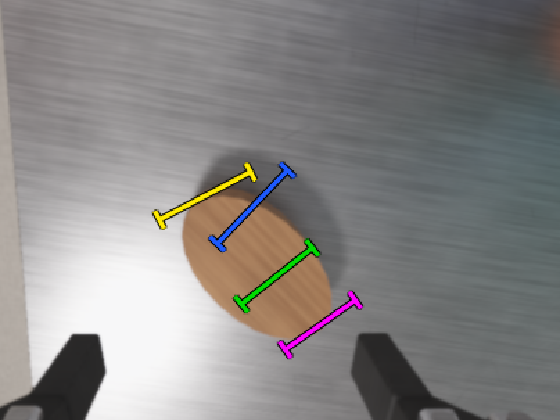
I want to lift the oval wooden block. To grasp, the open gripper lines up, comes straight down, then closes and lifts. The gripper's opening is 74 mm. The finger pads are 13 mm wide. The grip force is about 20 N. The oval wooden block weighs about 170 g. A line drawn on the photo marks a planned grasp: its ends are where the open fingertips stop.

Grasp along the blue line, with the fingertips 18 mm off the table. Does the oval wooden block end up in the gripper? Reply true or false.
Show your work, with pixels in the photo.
Open fingertips: (217, 243) and (287, 170)
Way in: a finger hits the oval wooden block at (223, 256).
Answer: false
